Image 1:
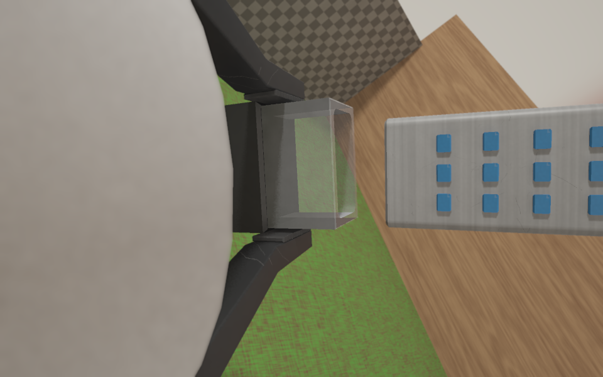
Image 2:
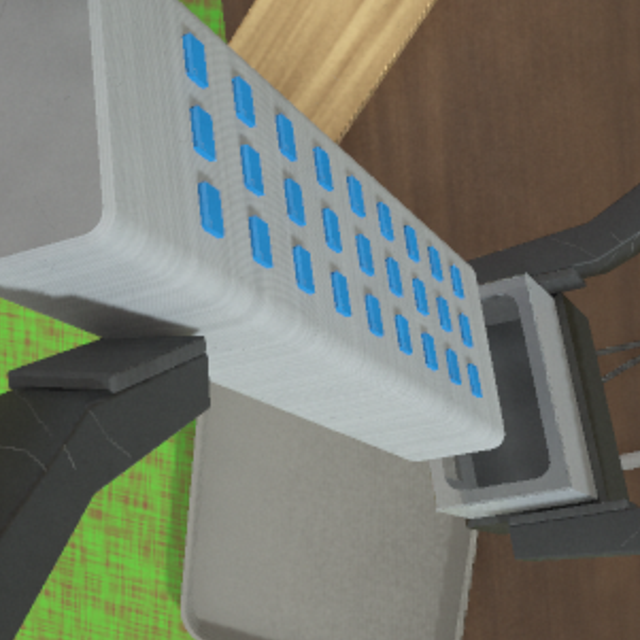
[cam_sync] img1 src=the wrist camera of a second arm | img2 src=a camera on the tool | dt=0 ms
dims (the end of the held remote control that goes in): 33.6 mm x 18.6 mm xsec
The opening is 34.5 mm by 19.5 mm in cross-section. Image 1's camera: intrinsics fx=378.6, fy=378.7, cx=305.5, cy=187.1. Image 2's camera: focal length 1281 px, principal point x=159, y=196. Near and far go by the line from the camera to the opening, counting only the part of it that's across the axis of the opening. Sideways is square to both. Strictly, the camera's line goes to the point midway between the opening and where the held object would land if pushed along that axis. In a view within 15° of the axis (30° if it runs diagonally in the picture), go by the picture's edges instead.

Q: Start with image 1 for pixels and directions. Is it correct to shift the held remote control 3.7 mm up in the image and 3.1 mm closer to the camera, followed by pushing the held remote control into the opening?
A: Yes. It's already straight, so go ahead.

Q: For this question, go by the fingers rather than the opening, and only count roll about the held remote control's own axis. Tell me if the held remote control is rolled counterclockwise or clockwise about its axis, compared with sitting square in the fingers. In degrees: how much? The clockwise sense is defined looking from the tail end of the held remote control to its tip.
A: Counterclockwise, 14 degrees

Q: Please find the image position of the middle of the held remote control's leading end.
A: x=390, y=172

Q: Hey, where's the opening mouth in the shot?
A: x=345, y=163

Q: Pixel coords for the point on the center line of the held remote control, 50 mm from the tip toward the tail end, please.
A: x=574, y=170

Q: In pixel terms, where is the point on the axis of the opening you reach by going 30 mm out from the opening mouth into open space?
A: x=440, y=158

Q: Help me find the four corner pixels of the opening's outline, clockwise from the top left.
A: x=333, y=107, x=351, y=114, x=355, y=211, x=338, y=219

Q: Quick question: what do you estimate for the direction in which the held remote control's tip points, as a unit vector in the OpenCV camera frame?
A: [-0.92, 0.00, 0.40]

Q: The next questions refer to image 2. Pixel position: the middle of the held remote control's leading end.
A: x=439, y=361

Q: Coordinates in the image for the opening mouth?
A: x=481, y=390

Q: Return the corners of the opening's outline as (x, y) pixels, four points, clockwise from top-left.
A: x=414, y=312, x=514, y=290, x=553, y=475, x=447, y=493

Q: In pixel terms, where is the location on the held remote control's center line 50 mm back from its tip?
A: x=338, y=296

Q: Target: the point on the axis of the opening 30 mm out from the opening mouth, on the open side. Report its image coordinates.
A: x=433, y=364

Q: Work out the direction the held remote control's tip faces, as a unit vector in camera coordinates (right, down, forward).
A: [0.48, 0.30, 0.83]

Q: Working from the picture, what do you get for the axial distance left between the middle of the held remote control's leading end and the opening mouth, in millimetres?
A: 14.1 mm

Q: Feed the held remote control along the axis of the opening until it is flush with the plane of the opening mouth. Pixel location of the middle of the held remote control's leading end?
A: x=461, y=374

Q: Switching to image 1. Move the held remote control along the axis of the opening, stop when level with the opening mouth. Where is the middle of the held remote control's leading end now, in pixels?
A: x=348, y=174

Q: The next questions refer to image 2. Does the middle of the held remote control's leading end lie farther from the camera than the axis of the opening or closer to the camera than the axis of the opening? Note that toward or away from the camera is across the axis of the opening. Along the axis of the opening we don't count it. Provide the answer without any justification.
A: Farther

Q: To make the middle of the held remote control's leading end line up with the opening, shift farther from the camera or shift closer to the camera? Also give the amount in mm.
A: Closer, 4.8 mm
